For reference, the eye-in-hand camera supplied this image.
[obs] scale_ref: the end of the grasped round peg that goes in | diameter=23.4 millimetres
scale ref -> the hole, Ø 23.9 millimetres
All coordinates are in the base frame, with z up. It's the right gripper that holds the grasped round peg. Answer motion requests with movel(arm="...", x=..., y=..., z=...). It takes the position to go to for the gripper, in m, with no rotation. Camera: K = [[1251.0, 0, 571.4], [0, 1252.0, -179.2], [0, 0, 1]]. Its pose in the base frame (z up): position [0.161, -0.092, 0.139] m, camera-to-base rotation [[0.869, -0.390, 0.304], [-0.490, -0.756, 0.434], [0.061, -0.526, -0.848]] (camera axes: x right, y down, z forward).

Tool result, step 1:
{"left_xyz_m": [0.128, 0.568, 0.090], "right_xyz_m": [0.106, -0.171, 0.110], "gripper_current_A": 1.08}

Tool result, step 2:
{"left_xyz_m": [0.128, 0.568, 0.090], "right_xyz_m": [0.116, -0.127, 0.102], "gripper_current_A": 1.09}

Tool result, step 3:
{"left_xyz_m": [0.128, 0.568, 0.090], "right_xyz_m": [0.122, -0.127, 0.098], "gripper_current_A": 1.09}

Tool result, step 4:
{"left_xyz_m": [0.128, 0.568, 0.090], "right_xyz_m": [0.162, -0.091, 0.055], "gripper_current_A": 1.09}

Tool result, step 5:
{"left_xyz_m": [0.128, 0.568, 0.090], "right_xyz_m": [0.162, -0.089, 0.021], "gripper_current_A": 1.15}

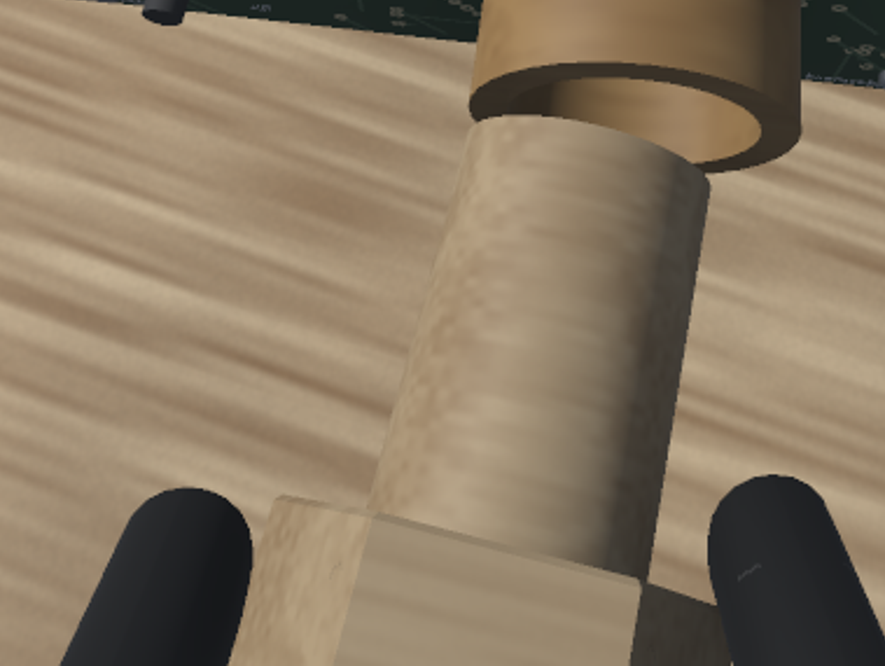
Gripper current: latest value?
1.15 A

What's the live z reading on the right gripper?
0.021

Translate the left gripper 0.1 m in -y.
movel(arm="left", x=0.128, y=0.468, z=0.090)
